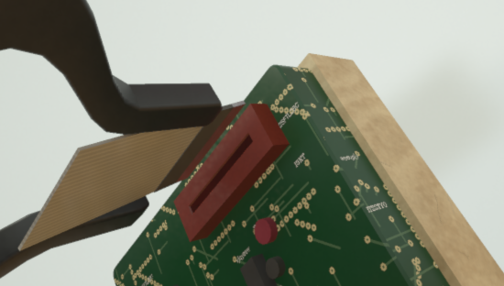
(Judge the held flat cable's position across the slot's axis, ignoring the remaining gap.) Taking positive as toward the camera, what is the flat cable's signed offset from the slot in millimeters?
+2.3 mm
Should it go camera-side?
No.
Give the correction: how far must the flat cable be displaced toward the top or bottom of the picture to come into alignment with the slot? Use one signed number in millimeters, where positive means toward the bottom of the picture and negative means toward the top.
+8.5 mm
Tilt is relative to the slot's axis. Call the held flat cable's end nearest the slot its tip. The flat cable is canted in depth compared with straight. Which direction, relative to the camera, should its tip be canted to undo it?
Toward the camera
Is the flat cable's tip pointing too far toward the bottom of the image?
No
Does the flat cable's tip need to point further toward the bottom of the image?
Yes
